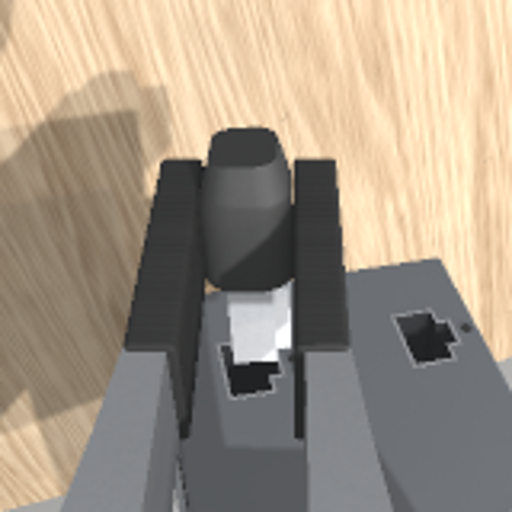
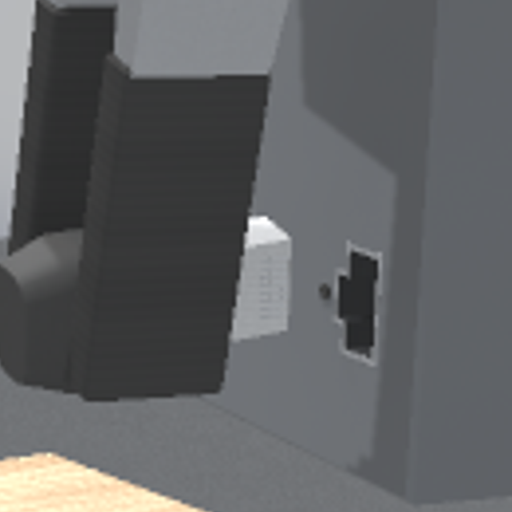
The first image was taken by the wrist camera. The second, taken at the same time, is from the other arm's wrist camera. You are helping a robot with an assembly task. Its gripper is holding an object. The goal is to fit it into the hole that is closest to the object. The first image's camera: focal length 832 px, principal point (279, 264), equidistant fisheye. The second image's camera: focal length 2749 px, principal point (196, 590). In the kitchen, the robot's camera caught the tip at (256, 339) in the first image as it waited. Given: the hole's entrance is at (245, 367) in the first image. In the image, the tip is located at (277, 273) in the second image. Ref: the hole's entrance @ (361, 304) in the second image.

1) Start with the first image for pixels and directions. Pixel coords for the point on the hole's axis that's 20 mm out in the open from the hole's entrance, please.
(240, 280)
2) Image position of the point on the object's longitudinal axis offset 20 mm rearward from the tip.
(249, 232)
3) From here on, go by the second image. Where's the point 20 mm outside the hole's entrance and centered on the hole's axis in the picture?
(208, 313)
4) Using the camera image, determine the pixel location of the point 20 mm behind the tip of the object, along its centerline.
(121, 302)
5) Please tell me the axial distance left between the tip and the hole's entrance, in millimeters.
10.6
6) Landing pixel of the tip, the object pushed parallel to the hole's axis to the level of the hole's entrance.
(357, 269)
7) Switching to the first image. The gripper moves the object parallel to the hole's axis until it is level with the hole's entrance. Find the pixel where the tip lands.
(258, 383)
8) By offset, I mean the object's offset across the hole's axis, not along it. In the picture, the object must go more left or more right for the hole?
More left
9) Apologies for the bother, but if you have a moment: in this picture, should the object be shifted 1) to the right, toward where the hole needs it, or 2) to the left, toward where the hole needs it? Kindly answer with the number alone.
2
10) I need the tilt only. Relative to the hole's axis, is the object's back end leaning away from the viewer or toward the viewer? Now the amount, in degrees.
7 deg away
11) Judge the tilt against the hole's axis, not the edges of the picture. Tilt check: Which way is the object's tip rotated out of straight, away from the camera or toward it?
The tip is rotated 7° toward the camera.
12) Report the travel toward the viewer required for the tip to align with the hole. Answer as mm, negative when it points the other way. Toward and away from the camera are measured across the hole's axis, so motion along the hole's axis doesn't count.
-3.7
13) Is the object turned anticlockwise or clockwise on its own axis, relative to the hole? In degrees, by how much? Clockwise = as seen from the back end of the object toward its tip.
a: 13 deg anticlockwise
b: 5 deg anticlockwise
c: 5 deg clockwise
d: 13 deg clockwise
d
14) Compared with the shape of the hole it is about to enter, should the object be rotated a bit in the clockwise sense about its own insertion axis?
No
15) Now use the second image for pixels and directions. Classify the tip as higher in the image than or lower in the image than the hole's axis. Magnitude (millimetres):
4.1 mm higher
